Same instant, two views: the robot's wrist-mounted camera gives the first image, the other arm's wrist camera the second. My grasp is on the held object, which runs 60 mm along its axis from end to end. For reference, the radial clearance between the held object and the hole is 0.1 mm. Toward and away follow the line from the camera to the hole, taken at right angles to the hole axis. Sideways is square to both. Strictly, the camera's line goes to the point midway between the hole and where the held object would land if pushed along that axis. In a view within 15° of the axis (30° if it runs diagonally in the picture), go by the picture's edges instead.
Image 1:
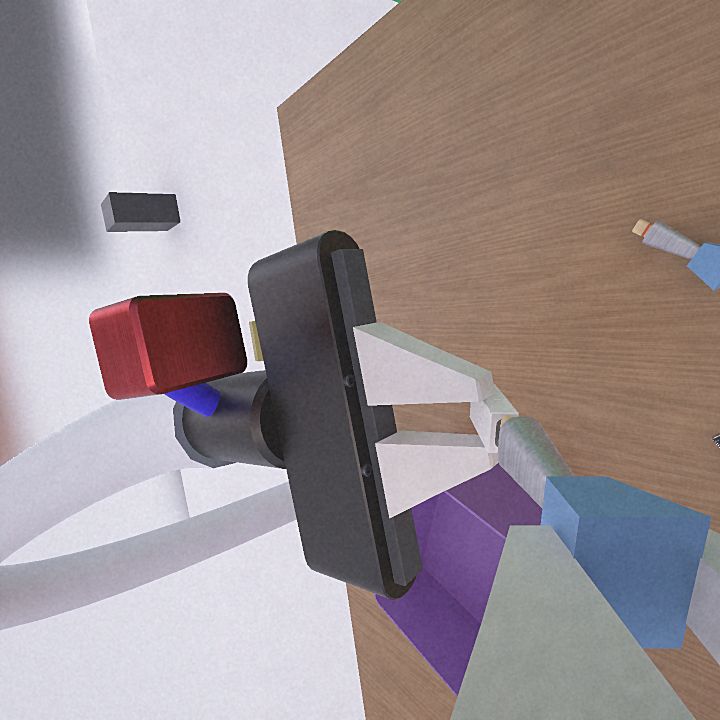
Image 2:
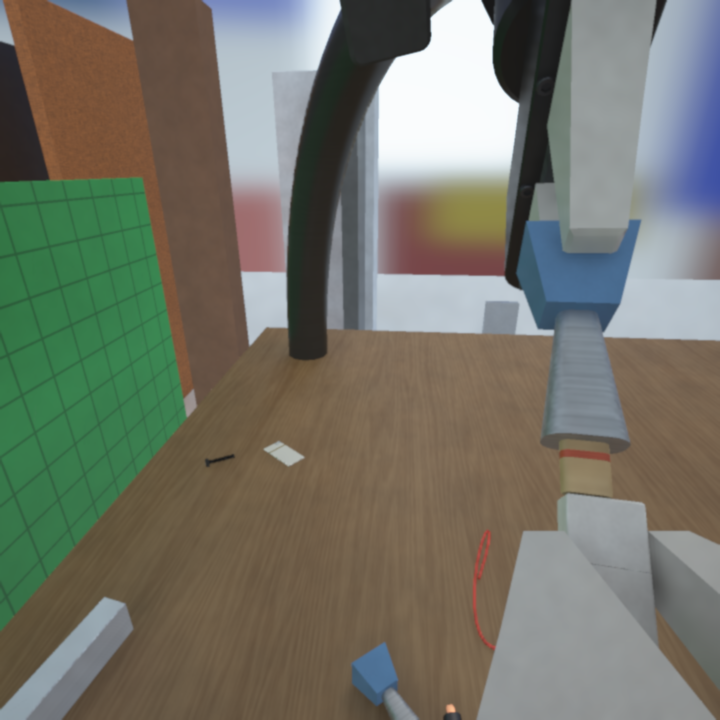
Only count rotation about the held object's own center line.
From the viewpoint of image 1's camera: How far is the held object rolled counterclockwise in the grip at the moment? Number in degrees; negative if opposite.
0
